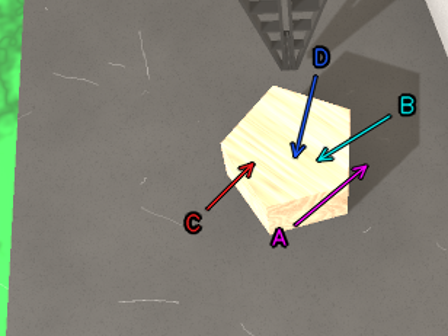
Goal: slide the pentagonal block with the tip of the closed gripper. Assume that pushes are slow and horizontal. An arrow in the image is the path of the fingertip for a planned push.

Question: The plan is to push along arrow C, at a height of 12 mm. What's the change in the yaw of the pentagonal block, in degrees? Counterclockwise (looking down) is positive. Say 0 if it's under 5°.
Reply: -18
